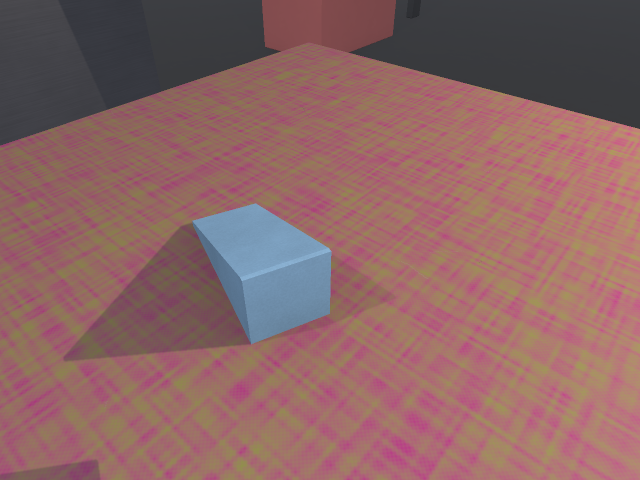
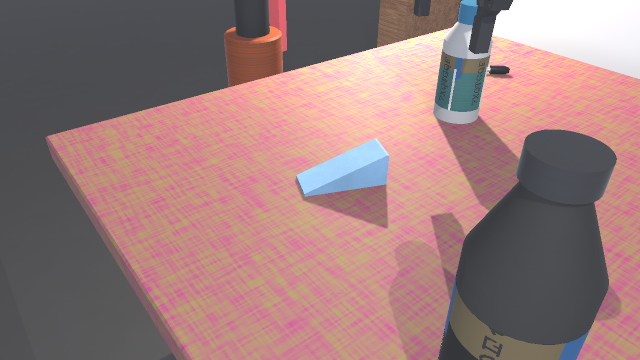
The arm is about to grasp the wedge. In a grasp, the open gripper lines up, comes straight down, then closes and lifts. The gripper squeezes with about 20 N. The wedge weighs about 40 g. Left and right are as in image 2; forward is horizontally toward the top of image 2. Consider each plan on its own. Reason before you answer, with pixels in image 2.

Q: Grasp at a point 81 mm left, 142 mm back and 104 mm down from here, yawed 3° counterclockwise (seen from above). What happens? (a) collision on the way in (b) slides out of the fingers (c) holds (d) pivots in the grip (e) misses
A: Open fingertips: [348, 168] and [397, 239]
Their height above the table: 6 mm
Way in: a finger hits the wedge at [355, 149].
Answer: a

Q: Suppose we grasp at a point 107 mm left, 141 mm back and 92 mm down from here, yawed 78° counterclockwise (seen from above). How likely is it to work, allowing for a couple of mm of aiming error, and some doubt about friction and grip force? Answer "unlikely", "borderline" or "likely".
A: Open fingertips: [277, 189] and [404, 186]
Their height above the table: 18 mm
Way in: clear.
Between the pads: nothing. They close 15 mm to the side of it.
Answer: unlikely
